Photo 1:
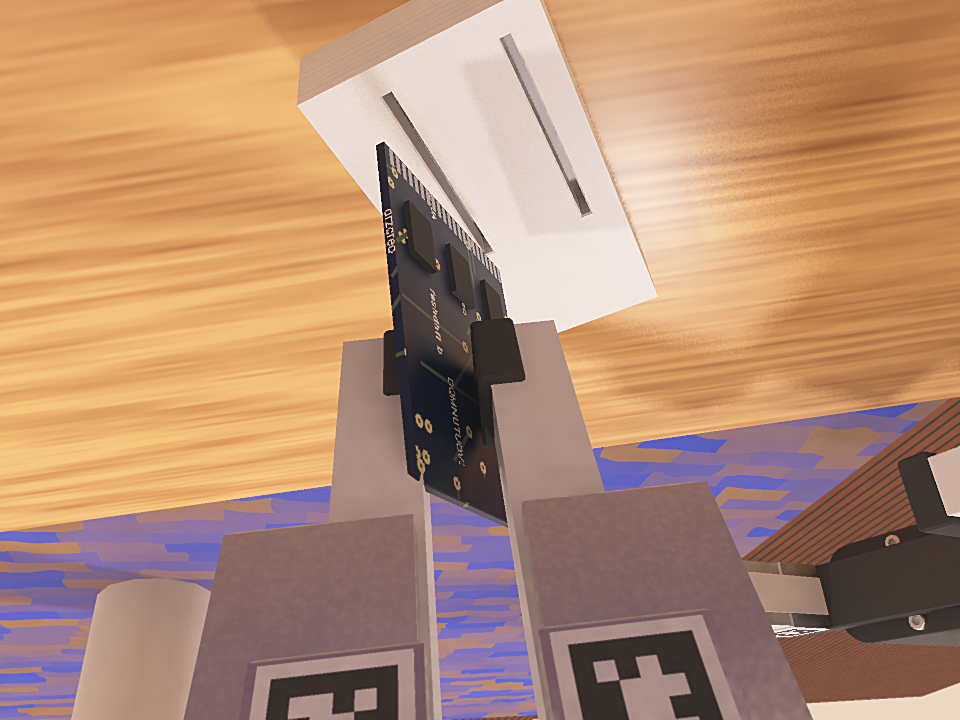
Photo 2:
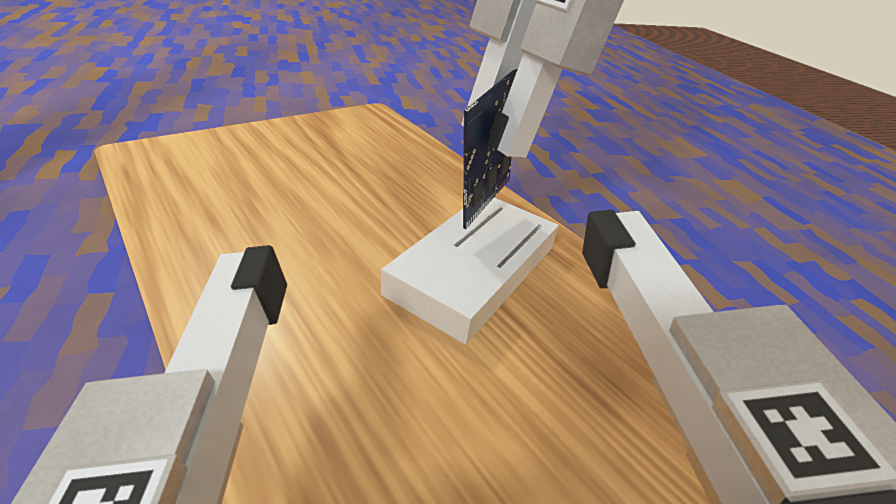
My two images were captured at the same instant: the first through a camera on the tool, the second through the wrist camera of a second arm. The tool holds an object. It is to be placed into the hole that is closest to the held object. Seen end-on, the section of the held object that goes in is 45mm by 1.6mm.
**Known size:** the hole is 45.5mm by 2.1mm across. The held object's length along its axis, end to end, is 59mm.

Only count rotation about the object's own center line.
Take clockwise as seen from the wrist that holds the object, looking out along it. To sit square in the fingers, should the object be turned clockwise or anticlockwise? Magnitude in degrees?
clockwise, 26°

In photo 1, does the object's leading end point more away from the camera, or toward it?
away

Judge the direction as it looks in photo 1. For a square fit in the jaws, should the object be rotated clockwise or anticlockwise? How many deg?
clockwise, 26°
